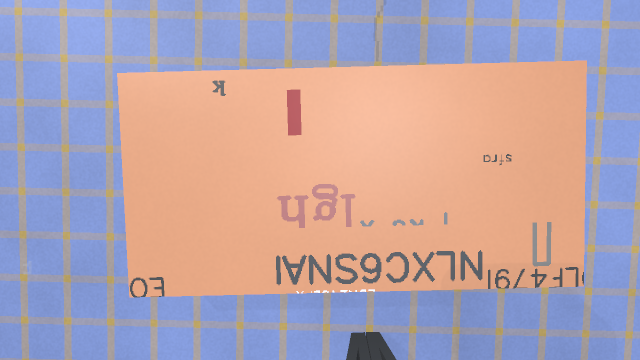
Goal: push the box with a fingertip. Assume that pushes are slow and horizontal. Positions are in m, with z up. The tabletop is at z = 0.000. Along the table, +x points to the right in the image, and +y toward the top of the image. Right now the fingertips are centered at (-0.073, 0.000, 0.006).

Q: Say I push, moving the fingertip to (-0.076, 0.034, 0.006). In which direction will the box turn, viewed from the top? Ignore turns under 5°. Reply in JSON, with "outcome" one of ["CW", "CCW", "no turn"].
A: {"outcome": "no turn"}

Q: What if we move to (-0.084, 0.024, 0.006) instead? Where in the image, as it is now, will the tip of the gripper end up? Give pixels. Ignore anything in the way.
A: (322, 257)
